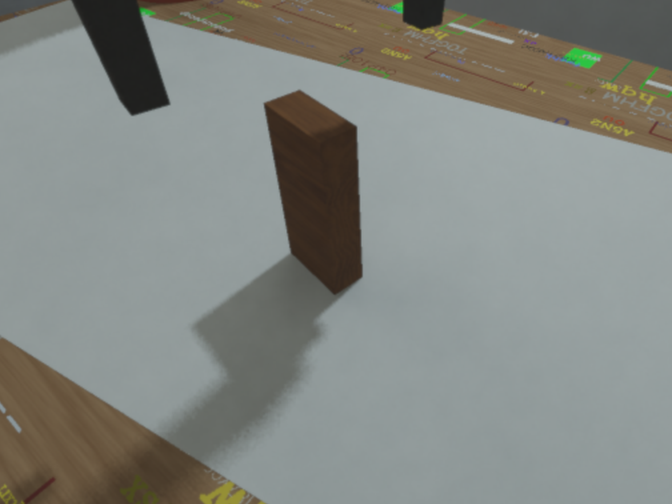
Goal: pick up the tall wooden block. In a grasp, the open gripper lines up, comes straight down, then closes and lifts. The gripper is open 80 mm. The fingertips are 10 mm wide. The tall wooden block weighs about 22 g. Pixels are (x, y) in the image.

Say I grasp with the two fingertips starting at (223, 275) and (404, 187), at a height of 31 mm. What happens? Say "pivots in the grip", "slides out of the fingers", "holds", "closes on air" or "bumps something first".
holds
